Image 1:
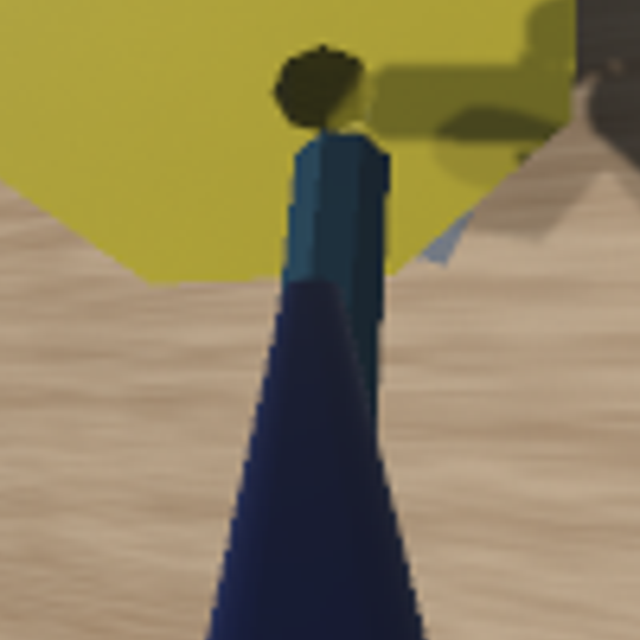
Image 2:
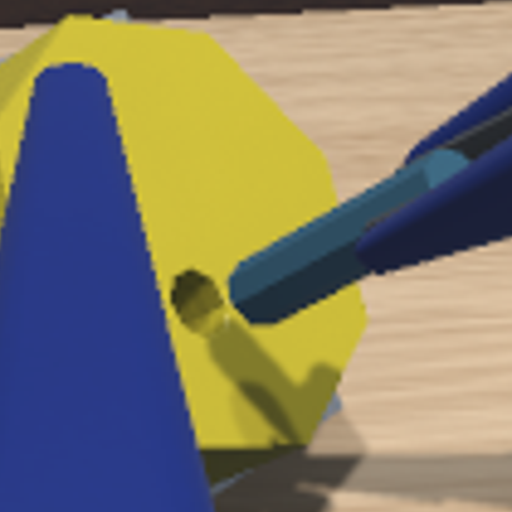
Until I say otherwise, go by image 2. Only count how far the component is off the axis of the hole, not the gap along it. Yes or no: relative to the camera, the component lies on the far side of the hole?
No

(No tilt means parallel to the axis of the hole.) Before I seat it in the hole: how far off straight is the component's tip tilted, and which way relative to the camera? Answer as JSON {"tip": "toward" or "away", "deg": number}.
{"tip": "away", "deg": 5}

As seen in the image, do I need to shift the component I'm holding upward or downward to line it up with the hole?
upward

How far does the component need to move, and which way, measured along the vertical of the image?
2.3 mm toward the top

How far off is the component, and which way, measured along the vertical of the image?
2.3 mm toward the bottom
